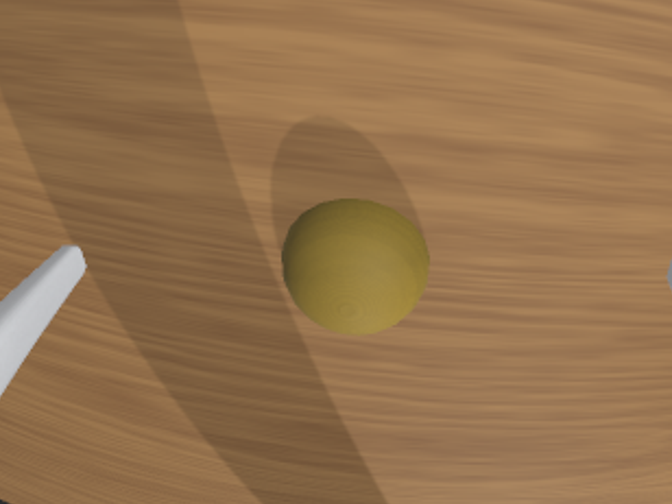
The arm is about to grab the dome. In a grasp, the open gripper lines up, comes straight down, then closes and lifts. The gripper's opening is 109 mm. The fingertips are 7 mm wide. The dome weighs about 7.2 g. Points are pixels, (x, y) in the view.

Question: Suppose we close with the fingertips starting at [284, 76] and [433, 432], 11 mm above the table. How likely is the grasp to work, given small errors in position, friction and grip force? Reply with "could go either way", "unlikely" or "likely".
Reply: could go either way
